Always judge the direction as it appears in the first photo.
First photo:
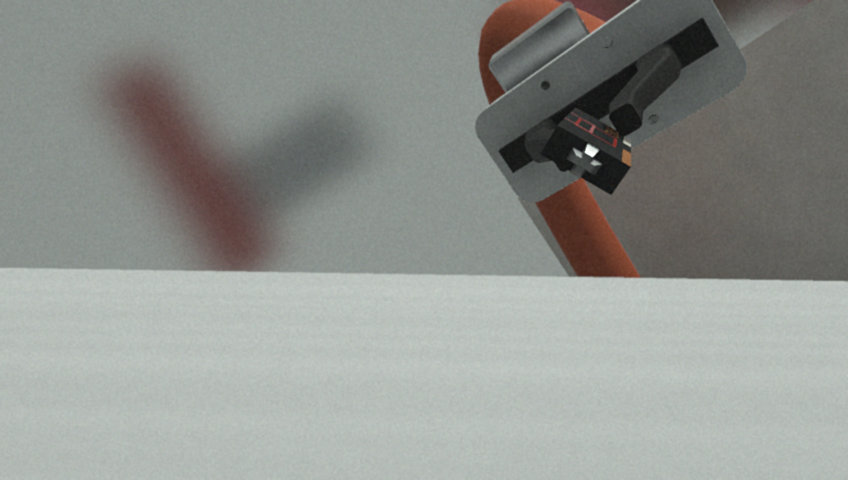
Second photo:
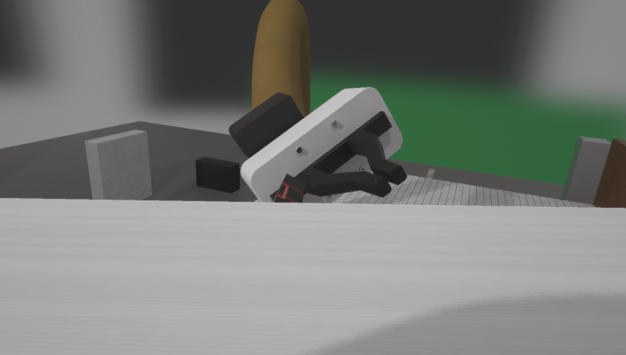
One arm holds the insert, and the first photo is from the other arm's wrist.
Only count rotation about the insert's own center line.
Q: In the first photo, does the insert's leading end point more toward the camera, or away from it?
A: Toward

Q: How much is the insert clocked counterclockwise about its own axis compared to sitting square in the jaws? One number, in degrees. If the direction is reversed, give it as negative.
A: 28
